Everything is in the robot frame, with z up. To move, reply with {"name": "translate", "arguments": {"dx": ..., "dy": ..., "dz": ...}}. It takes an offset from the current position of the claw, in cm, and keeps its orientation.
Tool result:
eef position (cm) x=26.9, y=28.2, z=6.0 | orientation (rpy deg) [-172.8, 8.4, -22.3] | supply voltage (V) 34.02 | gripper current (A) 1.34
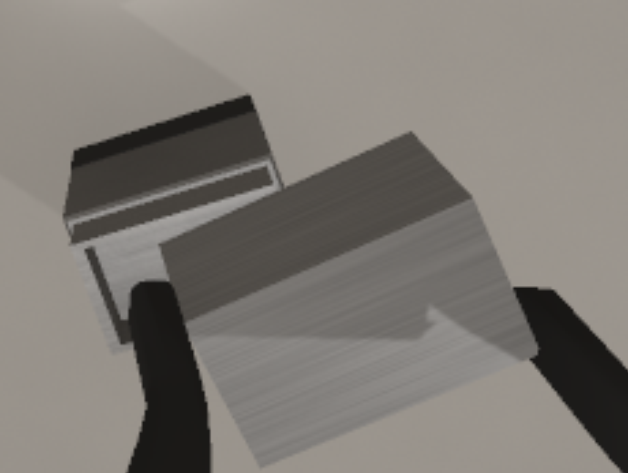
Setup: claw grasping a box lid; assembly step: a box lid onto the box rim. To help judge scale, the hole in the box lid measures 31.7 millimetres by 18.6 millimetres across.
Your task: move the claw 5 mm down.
{"name": "translate", "arguments": {"dx": 0.0, "dy": 0.0, "dz": -0.5}}
